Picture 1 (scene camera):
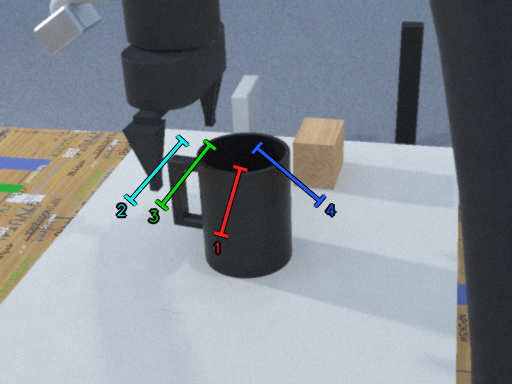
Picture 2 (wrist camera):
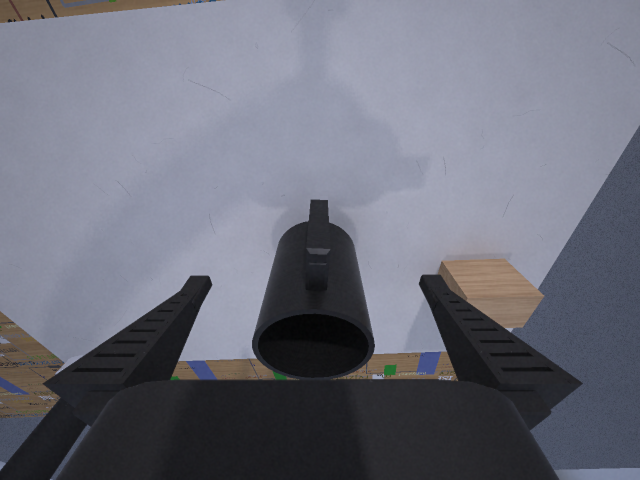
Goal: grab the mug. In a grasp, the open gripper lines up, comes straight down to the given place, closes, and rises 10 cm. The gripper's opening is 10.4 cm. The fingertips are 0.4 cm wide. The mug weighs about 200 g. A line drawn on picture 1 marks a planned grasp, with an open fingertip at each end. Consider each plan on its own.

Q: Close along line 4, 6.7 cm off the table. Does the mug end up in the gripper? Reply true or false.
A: false

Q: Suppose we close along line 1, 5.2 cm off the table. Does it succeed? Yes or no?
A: Yes

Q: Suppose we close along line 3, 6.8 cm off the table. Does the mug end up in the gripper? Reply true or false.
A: true
